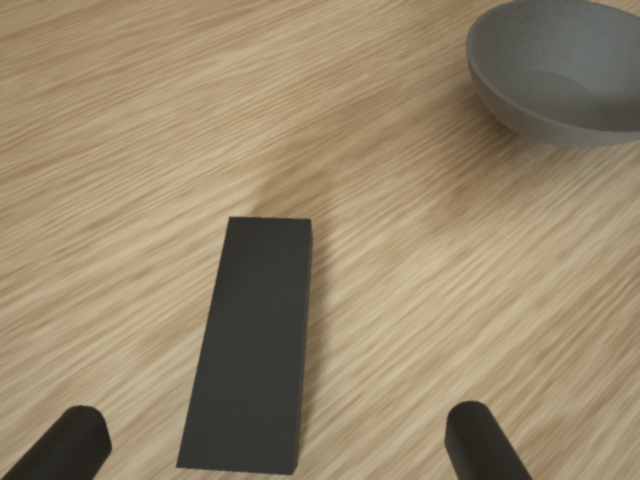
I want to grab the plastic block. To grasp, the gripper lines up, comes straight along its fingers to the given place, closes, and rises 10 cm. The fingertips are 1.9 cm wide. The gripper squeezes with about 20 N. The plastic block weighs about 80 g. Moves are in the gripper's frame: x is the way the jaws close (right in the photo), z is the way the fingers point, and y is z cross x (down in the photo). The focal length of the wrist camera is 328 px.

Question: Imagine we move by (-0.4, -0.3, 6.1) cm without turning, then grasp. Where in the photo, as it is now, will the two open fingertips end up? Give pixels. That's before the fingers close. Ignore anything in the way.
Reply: (187, 307) and (386, 304)

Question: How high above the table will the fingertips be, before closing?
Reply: 1.4 cm

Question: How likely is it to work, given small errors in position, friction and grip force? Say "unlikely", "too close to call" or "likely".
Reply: likely

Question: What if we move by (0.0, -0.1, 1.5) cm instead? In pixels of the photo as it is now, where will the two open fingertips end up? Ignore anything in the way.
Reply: (140, 387) and (426, 383)

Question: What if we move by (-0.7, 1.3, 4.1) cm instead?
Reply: (165, 367) and (387, 364)

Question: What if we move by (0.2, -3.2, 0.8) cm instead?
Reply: (114, 306) and (451, 300)
